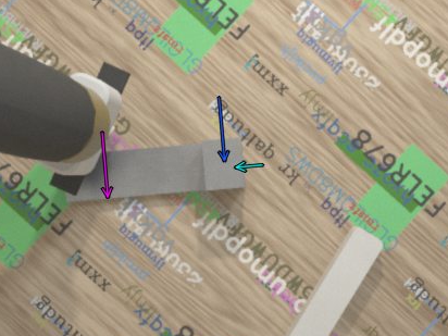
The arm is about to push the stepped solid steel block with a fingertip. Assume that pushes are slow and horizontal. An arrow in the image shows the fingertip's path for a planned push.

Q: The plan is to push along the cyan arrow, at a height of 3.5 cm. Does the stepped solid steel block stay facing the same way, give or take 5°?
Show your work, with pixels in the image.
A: The push goes from (262, 165) to (236, 167).
In the image, it goes mostly left.
The center of mass is at (183, 168).
The push's line passes through the center of mass.
Pushing left, through the center of mass, slides it with almost no turn.
Answer: Yes
